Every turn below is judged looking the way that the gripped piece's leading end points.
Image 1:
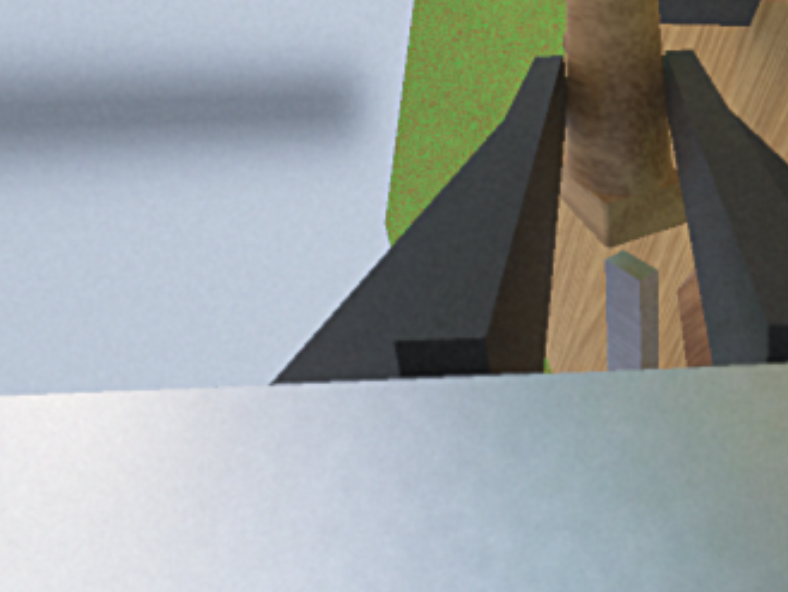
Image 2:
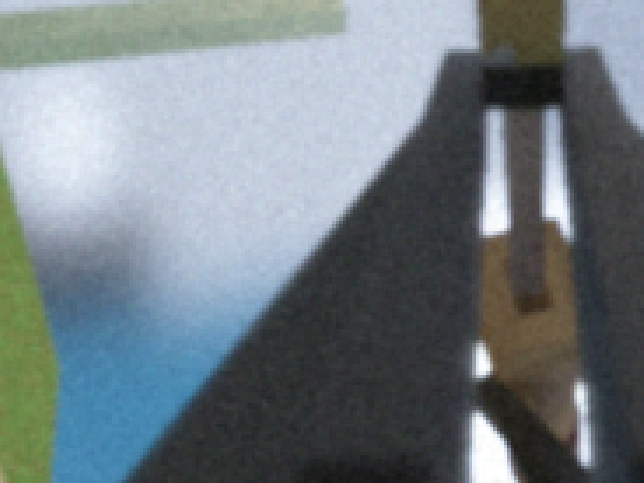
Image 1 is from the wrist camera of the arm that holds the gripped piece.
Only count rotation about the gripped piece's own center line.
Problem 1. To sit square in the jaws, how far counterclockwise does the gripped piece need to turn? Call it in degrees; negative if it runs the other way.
-26
